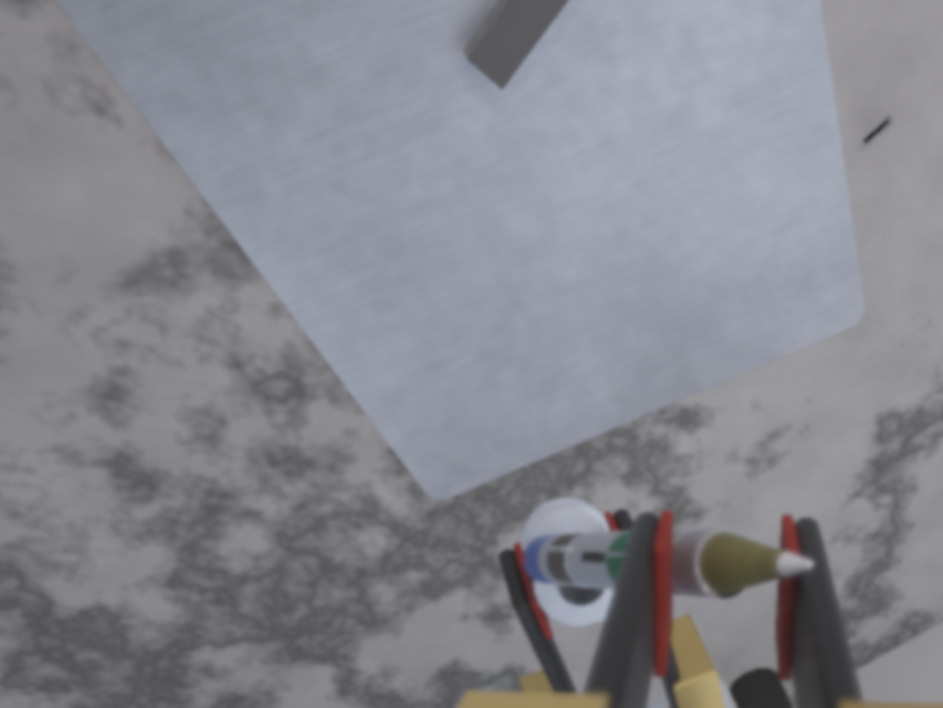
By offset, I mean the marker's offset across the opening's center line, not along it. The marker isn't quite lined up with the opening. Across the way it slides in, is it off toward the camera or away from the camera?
toward

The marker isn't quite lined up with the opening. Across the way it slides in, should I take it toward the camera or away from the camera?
away

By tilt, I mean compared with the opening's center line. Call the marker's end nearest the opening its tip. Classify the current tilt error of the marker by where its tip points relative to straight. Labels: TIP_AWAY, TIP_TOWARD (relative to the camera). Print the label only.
TIP_AWAY

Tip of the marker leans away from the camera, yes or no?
Yes

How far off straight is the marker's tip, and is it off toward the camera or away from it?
7°, away from the camera

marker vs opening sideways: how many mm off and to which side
7 mm, left

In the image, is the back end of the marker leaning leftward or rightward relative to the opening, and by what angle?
Rightward, 22°

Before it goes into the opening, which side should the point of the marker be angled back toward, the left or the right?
It should be angled back toward the right.

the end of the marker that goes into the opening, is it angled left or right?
left
